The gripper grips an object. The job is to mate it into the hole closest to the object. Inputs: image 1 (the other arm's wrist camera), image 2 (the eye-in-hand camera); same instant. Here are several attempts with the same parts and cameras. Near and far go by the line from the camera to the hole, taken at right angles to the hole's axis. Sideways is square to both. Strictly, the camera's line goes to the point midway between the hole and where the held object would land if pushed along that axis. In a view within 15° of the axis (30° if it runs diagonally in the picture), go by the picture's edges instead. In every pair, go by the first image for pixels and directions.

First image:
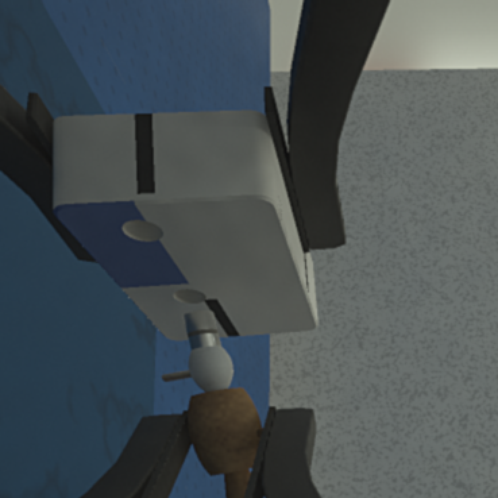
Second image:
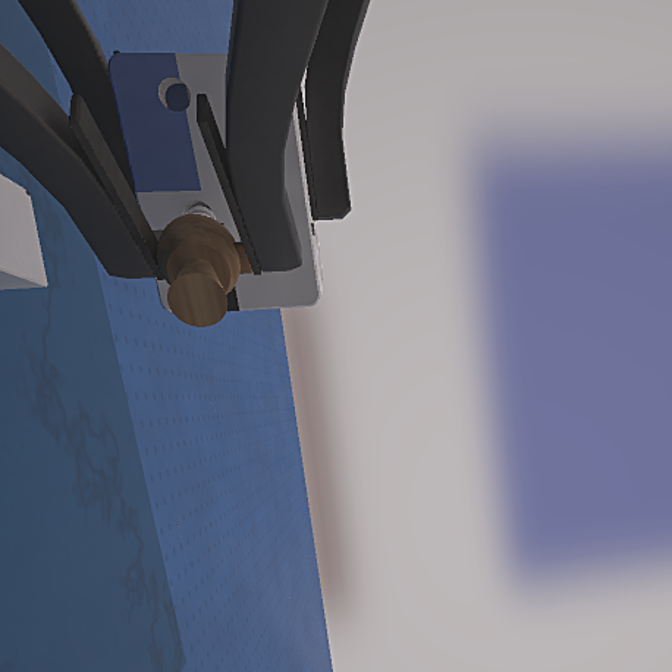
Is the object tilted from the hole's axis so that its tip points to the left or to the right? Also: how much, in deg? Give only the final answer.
10° left

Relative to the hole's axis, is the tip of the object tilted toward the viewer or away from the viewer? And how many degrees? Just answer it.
15° toward

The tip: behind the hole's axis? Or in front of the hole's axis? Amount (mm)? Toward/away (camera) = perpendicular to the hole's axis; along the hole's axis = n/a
0.6 mm behind
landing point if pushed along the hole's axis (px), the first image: (197, 298)

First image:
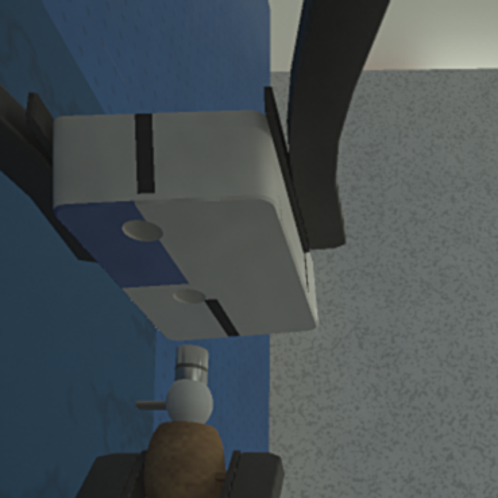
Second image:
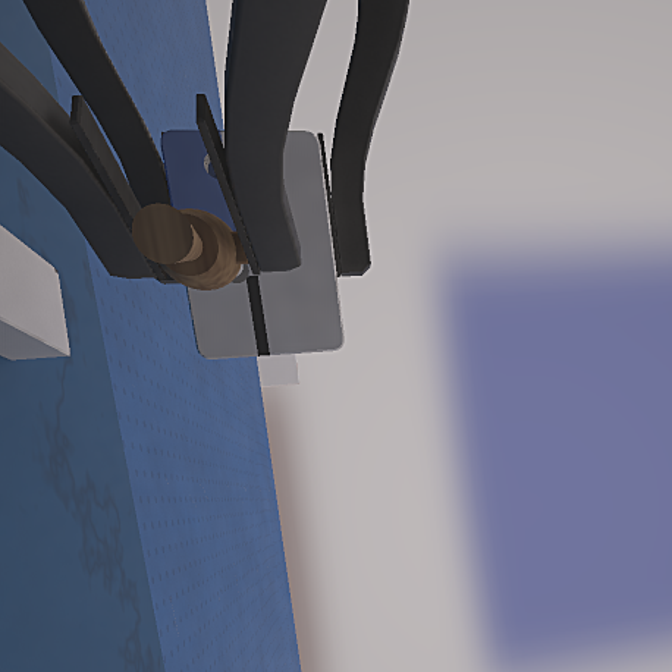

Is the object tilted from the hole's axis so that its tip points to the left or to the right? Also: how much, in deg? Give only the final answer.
5° right

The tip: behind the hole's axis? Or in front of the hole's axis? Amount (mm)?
0.0 mm
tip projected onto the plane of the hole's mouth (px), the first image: (189, 296)
